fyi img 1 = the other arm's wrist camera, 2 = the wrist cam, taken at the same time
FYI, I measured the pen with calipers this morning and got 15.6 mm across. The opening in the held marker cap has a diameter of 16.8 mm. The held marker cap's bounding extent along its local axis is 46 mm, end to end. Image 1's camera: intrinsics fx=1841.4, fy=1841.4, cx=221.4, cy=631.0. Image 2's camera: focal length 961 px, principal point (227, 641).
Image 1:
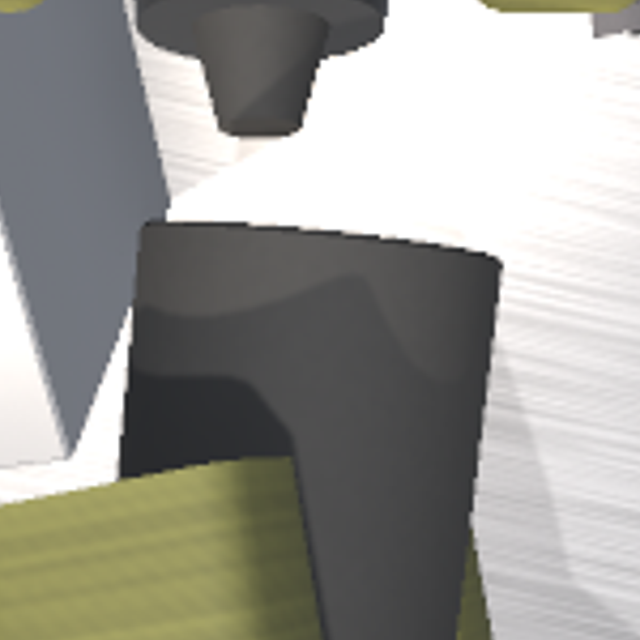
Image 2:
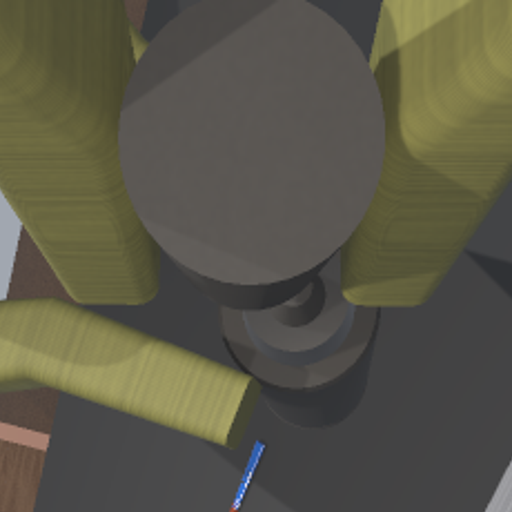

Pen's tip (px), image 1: (259, 128)
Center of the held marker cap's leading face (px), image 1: (321, 241)
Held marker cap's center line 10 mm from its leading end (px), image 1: (300, 431)
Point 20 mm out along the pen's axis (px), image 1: (256, 485)
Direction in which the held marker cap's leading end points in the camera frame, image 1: [0.10, -0.98, -0.15]
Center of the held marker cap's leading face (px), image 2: (250, 224)
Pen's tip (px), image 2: (293, 287)
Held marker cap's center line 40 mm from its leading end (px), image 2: (251, 158)
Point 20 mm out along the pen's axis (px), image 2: (284, 246)
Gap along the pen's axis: 7.6 mm
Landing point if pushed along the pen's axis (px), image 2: (256, 241)
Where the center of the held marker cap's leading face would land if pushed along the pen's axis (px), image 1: (322, 96)

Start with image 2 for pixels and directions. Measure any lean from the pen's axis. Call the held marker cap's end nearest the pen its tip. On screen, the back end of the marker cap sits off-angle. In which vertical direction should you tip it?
Up

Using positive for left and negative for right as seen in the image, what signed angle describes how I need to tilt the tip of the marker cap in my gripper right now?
-5°

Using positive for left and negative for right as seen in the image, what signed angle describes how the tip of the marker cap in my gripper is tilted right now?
5°

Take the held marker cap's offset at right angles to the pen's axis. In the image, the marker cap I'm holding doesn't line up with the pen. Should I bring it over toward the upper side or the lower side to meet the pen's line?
lower

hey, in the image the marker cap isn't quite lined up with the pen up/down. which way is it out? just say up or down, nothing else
up

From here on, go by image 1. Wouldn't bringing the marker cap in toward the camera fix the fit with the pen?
No

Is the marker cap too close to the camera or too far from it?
Too close
